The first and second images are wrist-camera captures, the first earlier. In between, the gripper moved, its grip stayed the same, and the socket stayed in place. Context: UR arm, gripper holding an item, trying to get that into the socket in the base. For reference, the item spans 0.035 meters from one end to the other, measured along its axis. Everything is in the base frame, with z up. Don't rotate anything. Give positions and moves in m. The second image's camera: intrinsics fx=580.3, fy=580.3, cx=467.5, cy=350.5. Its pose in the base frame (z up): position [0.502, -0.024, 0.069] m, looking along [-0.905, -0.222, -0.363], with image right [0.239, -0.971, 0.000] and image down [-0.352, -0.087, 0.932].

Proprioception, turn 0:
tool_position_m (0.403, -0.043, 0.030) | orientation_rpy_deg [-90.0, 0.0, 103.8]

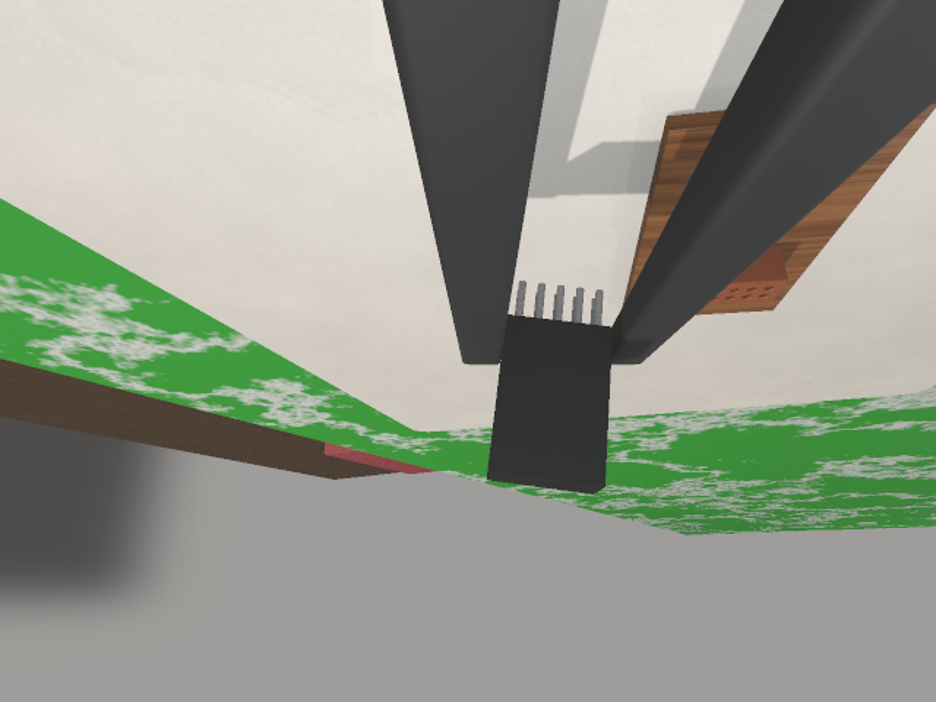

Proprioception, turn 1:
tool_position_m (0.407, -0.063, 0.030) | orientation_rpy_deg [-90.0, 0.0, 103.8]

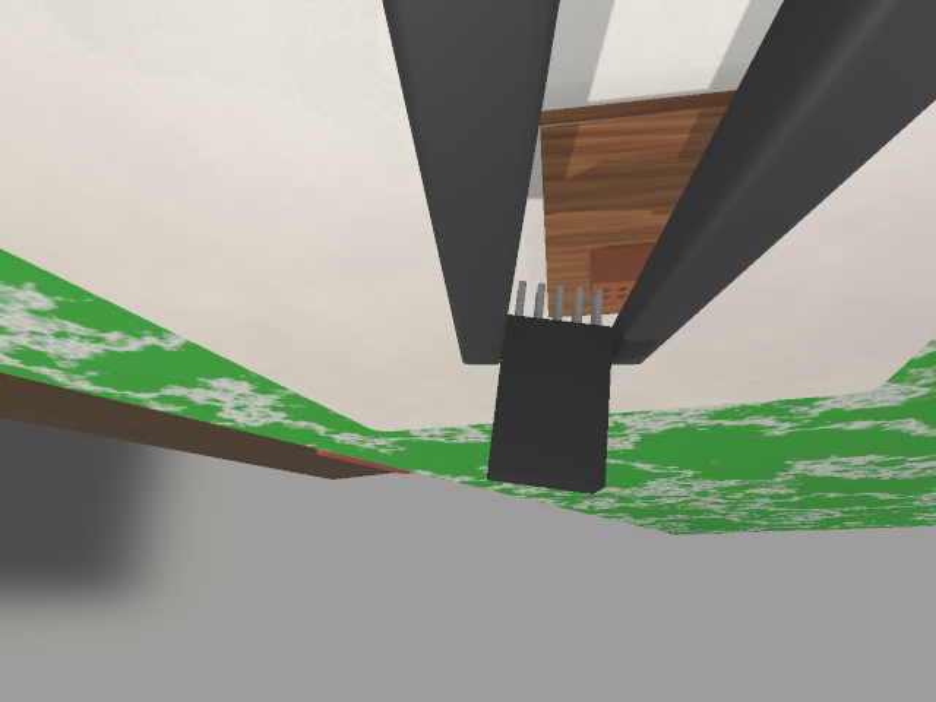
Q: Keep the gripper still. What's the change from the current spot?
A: (0.000, 0.000, 0.000)
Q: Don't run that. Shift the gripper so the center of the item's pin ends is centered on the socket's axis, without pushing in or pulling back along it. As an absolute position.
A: (0.396, -0.086, 0.030)
